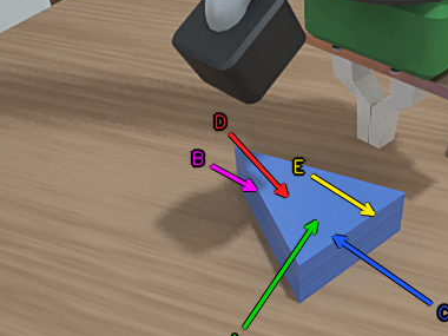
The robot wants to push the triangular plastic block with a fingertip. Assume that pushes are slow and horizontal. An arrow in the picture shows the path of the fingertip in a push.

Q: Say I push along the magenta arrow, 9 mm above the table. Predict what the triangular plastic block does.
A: It slides, and turns clockwise by about 15° (seen from above).
